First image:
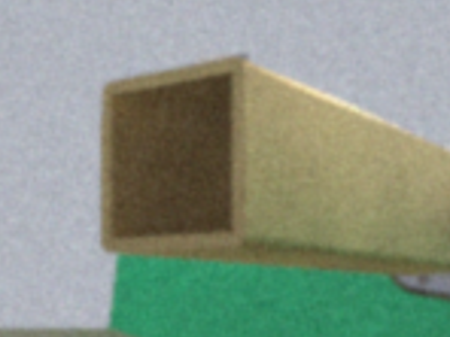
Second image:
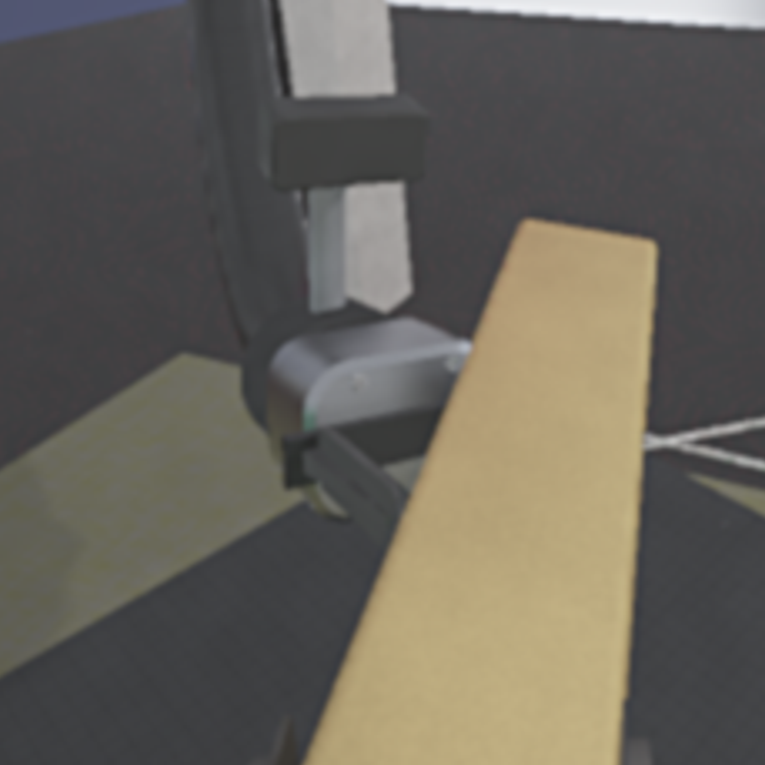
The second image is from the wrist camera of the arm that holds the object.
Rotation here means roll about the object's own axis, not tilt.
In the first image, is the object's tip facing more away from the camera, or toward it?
toward

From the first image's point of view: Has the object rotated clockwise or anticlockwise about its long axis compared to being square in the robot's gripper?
anticlockwise

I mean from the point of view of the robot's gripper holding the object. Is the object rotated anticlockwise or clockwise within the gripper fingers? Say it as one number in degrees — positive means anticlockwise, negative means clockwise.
-10
